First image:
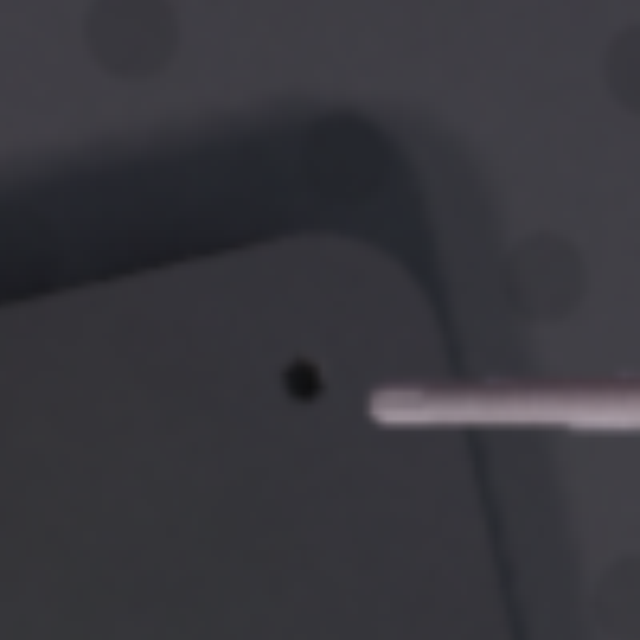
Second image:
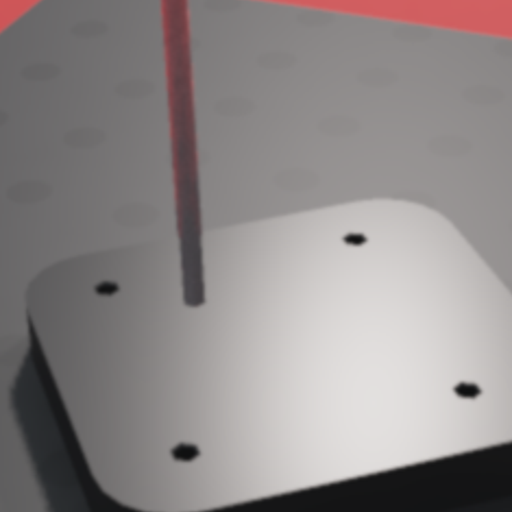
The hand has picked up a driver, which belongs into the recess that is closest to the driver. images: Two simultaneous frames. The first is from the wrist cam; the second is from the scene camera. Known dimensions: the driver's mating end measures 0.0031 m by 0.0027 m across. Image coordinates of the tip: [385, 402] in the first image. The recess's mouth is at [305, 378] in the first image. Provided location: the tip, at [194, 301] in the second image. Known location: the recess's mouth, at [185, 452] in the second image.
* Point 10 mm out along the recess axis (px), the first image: [351, 378]
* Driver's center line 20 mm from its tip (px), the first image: [501, 401]
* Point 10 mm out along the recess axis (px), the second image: [182, 390]
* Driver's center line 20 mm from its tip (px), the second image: [185, 162]
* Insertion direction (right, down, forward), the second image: [0.05, 0.87, 0.50]
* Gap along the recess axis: 22.2 mm
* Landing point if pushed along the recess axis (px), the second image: [200, 442]
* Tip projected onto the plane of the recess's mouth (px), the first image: [281, 401]

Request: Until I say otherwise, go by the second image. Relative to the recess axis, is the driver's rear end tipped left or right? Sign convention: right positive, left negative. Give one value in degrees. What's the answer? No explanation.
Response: -1

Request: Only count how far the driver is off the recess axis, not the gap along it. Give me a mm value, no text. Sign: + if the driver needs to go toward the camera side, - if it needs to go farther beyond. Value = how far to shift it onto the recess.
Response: 1.9

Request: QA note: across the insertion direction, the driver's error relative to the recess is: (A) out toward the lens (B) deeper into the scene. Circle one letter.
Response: B

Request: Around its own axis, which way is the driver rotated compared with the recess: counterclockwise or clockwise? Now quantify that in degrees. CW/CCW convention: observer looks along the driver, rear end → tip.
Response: Can't tell exactly from this view: probably between 20° clockwise and 14° counterclockwise. A closer look or another angle would help.

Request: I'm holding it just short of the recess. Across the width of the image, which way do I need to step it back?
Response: To the left.

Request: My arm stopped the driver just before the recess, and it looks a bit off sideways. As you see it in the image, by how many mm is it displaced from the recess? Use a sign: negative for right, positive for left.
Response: -2.0 mm
